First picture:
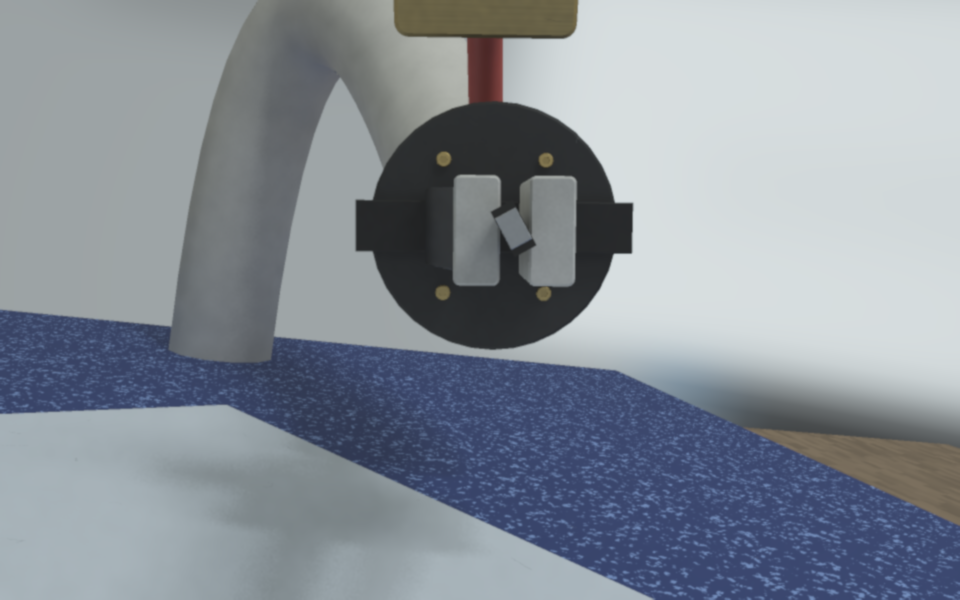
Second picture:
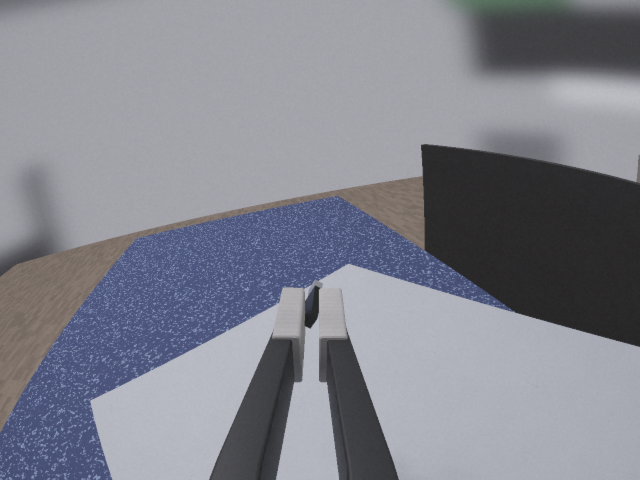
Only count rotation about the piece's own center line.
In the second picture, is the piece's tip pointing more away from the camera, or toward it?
Away

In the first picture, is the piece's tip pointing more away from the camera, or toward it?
Toward

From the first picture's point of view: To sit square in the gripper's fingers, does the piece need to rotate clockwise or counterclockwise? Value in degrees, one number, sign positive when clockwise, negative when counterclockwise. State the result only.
+28.9

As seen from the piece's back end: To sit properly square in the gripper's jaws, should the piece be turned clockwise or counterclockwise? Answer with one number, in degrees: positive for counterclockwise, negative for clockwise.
+28.9

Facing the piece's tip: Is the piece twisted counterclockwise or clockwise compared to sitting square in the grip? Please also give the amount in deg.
Counterclockwise, 28.9°
